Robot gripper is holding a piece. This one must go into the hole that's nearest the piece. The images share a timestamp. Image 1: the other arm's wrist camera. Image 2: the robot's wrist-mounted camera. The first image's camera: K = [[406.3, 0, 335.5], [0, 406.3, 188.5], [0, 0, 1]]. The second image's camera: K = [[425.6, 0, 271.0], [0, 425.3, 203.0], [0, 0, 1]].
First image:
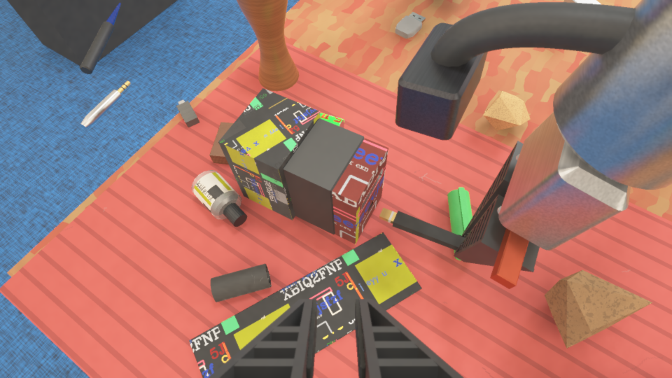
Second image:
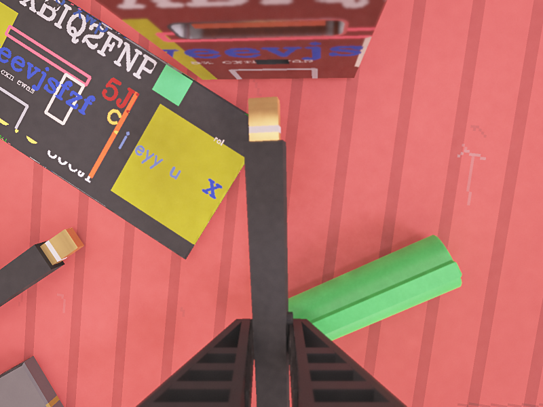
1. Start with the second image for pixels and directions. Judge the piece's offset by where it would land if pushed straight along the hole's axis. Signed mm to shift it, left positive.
-1.7 mm
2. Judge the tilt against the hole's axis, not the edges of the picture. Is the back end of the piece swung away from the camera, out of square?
No
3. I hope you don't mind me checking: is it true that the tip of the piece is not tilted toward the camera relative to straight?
Yes
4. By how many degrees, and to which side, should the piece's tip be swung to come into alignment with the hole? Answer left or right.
2 degrees, right
